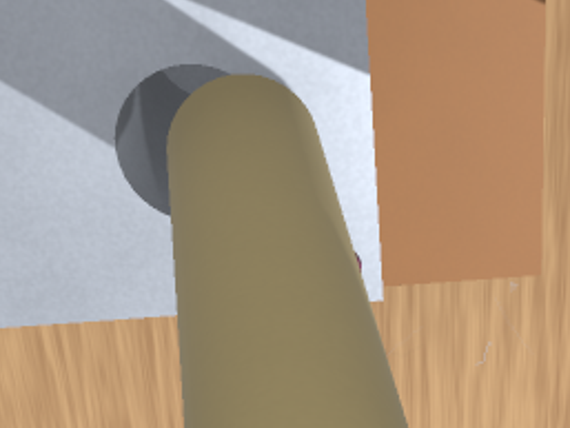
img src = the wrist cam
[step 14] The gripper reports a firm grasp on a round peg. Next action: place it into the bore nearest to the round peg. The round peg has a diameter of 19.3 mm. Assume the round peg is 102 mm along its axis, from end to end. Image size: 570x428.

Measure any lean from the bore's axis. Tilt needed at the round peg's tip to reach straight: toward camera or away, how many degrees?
Toward, 3°

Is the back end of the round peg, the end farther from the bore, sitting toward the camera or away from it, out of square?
Toward the camera

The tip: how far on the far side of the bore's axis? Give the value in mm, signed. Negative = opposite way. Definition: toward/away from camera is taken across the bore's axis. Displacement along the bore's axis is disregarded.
-2.1

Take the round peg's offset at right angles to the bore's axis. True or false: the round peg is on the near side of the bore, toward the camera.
True

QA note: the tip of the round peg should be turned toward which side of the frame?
Right

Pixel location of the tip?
x=243, y=151

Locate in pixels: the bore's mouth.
x=195, y=145

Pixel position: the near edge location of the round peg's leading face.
x=255, y=74

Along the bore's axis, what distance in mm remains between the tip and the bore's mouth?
4.3 mm

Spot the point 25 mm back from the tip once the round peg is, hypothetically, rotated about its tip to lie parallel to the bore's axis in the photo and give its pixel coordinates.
x=233, y=235

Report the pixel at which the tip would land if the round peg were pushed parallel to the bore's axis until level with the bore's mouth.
x=244, y=139
